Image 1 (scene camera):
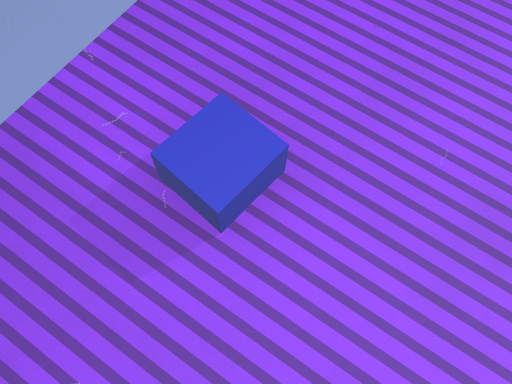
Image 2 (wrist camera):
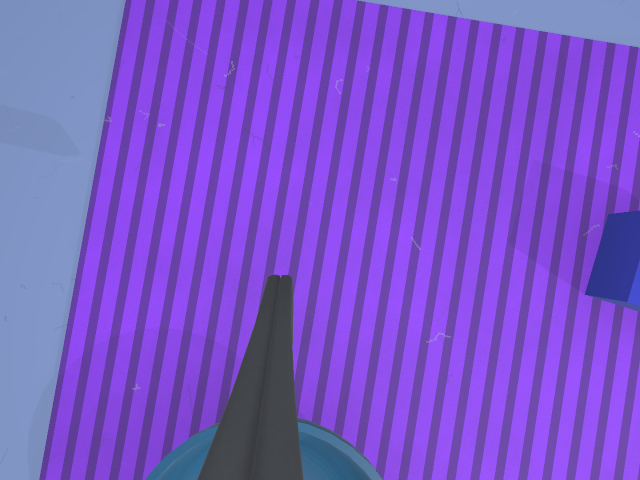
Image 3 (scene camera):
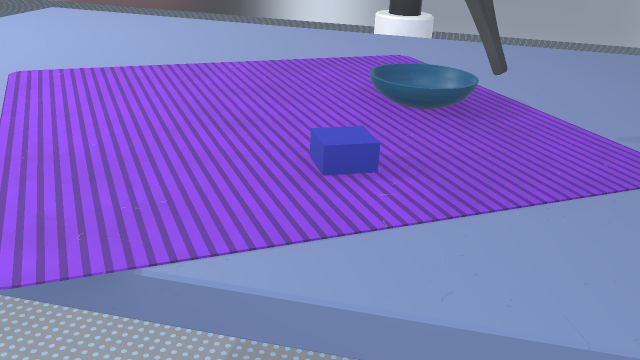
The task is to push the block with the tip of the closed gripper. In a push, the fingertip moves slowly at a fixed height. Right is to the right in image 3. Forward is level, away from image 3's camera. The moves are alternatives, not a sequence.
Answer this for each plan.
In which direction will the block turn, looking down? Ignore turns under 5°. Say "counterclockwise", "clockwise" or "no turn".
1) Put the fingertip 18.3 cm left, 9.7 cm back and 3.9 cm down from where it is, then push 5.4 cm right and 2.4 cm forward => clockwise
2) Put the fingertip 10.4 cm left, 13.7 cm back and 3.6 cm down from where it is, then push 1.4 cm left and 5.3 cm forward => no turn
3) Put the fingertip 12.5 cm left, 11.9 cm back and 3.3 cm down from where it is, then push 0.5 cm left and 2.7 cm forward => clockwise
